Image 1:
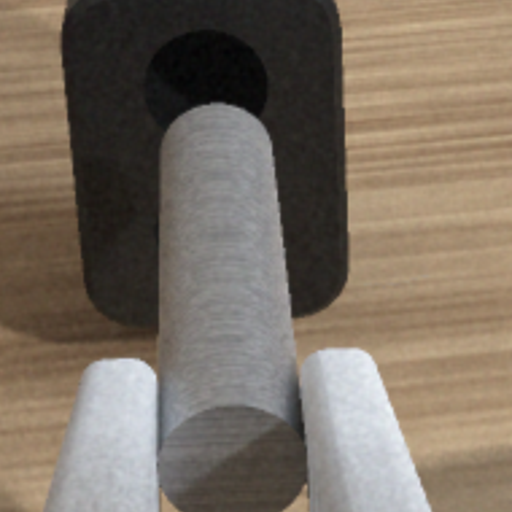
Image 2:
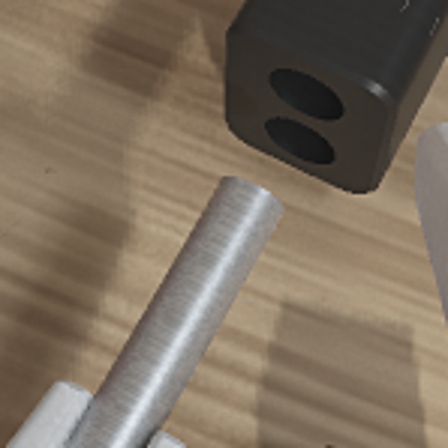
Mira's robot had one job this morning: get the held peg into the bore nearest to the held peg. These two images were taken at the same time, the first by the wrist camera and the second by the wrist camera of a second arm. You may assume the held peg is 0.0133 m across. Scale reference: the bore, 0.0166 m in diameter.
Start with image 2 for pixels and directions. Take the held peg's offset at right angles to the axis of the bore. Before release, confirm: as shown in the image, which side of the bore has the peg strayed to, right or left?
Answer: Right

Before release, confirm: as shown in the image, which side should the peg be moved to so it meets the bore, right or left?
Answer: Left

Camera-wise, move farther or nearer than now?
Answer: Farther

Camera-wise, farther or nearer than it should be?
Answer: Nearer

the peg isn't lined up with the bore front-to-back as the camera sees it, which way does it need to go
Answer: back, away from the camera

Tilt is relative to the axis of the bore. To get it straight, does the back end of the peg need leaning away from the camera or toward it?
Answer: Toward the camera

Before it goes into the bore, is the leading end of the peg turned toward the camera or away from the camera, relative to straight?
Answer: toward
